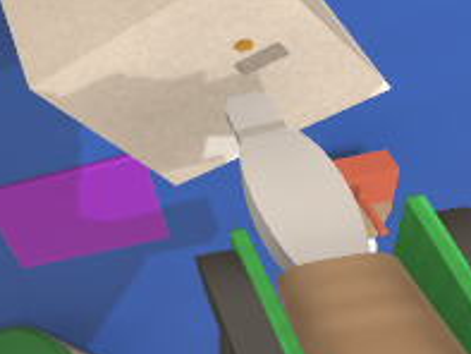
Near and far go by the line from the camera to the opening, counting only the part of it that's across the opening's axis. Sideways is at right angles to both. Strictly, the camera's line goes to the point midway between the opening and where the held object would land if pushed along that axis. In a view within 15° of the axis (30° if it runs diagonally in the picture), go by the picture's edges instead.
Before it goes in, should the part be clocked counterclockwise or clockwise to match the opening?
counterclockwise
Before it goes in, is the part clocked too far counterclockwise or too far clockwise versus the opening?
clockwise
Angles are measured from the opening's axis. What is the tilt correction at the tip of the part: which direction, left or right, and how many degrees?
Left, 2.2°
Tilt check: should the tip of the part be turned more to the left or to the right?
left
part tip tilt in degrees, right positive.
2.2
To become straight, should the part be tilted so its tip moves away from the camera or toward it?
It should be tilted so its tip moves away from the camera.
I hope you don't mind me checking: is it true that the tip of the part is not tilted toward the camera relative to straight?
No
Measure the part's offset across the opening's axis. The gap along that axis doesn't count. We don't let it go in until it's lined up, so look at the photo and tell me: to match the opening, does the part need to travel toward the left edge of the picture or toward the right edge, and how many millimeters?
Toward the right edge, 4 mm
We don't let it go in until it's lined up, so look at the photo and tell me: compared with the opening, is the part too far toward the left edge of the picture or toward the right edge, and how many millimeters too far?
Toward the left edge, 4 mm
